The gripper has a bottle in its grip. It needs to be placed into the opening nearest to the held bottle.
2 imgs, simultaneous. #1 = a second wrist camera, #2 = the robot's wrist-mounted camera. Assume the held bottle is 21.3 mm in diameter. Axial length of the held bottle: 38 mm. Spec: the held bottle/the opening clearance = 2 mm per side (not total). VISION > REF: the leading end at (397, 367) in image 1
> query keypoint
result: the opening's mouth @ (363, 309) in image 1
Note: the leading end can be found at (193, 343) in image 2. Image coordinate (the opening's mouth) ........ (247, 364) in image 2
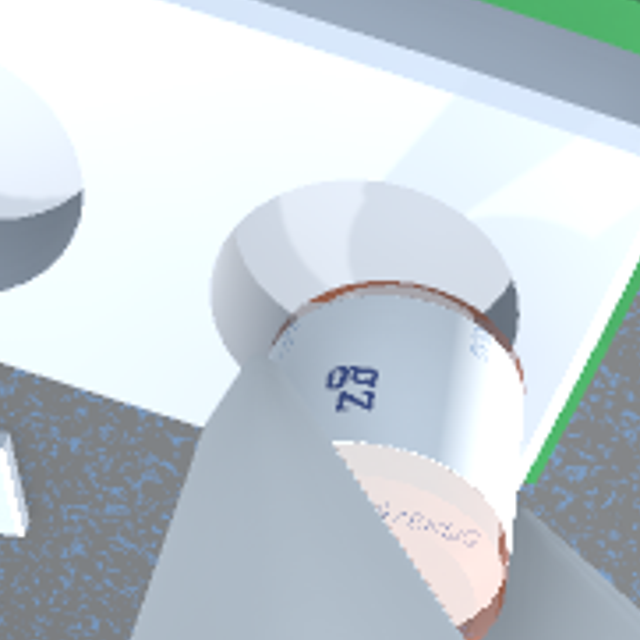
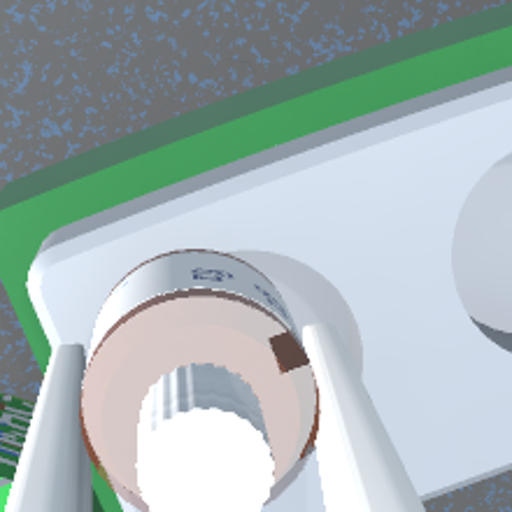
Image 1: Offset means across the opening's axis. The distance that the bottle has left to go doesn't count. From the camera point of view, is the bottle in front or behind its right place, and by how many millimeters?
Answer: Behind, 5 mm
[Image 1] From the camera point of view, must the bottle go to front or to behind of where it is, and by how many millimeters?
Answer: To front, 5 mm
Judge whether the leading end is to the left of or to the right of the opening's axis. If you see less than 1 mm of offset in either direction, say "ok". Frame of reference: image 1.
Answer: right
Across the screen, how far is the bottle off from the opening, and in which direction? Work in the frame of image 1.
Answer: 4 mm to the right
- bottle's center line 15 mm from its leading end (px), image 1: (375, 496)
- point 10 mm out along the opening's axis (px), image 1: (348, 390)
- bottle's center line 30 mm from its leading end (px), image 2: (202, 439)
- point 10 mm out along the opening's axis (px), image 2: (253, 395)
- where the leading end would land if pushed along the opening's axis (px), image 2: (193, 342)
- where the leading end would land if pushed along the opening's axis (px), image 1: (398, 364)
